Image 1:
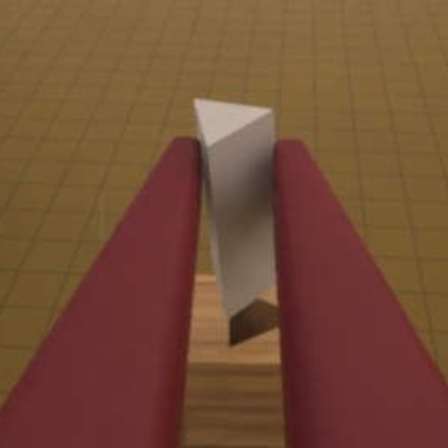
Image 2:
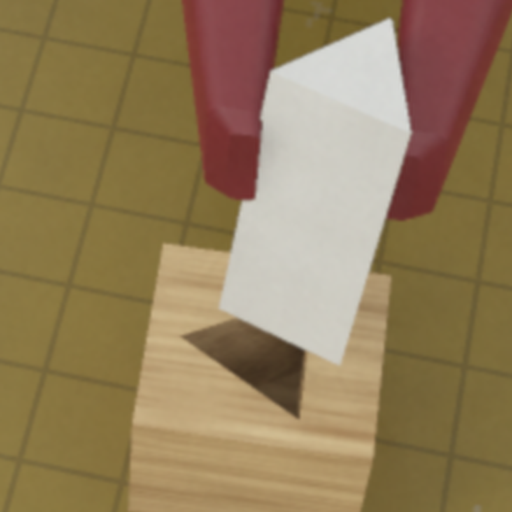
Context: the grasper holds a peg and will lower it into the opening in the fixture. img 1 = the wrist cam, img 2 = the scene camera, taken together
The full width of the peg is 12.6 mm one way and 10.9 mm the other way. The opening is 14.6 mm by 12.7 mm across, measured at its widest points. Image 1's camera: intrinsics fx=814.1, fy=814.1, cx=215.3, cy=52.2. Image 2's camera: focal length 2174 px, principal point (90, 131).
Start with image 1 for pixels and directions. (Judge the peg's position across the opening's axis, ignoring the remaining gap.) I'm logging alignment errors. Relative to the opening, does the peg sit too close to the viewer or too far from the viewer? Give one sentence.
It sits too close to the viewer.
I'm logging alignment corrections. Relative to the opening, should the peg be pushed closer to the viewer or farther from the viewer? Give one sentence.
It should be pushed farther from the viewer.
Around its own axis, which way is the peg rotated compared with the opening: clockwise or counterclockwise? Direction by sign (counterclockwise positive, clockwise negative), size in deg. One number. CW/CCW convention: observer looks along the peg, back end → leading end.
+11
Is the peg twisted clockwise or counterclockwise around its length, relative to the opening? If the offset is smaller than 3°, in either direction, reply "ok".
counterclockwise
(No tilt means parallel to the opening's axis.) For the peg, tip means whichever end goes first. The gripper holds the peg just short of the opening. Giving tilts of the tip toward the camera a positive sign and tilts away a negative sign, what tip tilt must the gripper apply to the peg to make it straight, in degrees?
+5°
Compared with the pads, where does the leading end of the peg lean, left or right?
right
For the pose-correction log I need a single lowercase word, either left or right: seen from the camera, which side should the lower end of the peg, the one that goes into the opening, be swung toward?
left
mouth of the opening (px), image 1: (254, 316)
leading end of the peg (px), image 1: (240, 287)
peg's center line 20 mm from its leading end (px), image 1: (231, 194)
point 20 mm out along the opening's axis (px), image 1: (254, 220)
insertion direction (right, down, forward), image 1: [0.02, 0.90, 0.43]
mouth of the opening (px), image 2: (264, 348)
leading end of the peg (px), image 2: (294, 309)
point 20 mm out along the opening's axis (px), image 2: (280, 238)
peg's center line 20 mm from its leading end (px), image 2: (329, 180)
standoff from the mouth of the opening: 6.9 mm
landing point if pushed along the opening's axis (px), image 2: (289, 345)
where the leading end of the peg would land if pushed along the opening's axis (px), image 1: (240, 319)
